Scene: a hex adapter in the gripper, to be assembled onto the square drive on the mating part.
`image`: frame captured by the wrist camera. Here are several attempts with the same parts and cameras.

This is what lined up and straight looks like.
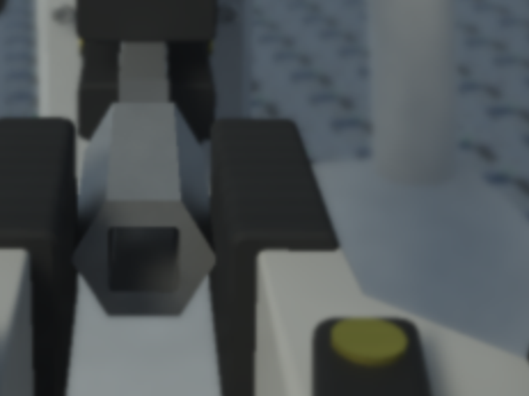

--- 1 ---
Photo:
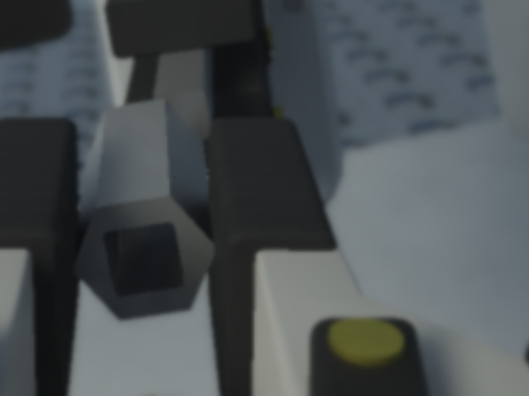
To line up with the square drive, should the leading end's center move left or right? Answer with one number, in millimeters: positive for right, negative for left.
4
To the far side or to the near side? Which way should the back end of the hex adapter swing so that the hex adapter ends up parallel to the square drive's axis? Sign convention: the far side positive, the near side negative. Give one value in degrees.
1.1
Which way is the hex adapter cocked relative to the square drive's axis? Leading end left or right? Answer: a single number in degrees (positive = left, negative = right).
3.5

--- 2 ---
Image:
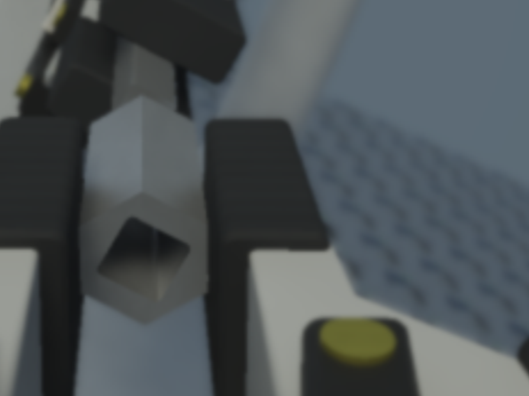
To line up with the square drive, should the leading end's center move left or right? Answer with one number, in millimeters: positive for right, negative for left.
0
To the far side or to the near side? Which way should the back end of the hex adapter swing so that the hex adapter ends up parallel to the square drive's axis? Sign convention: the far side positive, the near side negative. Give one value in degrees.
0.0
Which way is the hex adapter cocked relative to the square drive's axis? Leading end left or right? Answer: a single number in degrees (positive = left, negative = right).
0.0

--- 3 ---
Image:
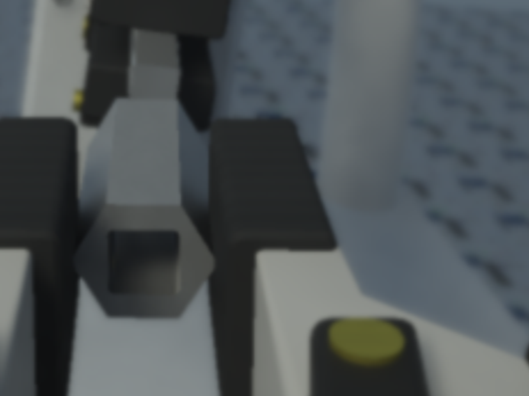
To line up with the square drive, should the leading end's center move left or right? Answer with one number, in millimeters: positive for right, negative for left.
1
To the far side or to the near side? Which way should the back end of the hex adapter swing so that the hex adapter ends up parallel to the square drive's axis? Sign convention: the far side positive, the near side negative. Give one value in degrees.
-1.7
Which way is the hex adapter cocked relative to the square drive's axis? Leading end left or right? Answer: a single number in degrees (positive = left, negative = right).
-0.9

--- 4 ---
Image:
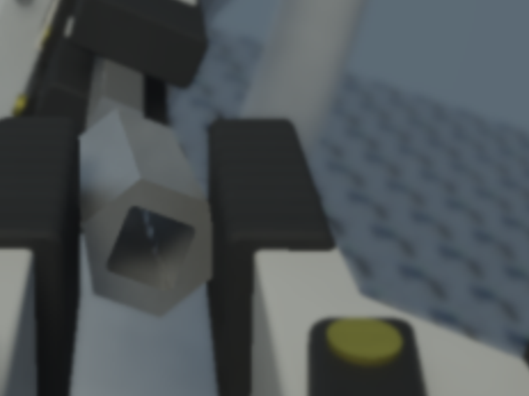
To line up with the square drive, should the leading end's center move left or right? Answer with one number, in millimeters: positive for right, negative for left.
-2
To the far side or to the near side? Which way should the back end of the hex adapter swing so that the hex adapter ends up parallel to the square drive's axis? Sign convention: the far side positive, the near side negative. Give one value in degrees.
6.6
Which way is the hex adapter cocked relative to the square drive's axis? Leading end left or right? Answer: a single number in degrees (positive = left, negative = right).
6.3

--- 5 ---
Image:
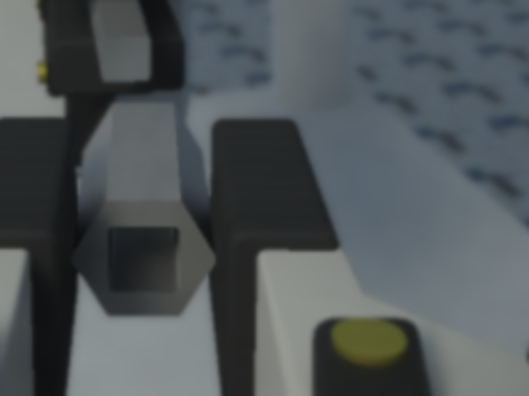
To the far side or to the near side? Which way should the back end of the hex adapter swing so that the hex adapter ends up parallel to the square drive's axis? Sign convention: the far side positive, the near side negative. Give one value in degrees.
4.8
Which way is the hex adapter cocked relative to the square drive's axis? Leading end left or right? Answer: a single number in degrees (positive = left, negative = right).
-5.3

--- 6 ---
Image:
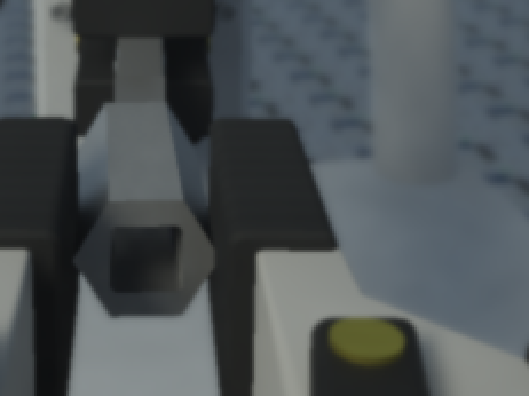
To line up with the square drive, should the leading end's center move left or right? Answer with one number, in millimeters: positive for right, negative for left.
0
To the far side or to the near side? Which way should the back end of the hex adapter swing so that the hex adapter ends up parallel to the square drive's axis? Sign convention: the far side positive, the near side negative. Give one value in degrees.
0.0
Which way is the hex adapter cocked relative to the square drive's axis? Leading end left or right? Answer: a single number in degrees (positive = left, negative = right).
2.6

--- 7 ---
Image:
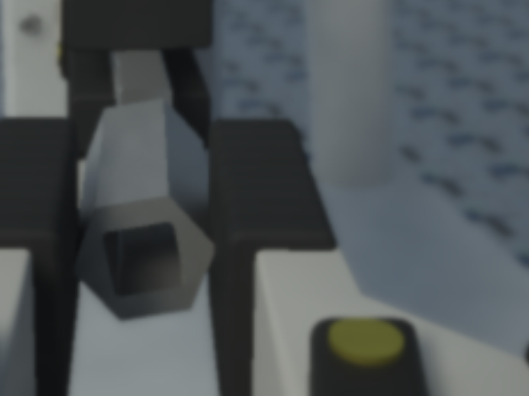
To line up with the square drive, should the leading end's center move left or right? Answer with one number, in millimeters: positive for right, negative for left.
1
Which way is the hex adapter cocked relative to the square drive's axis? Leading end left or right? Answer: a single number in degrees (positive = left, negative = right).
-4.1
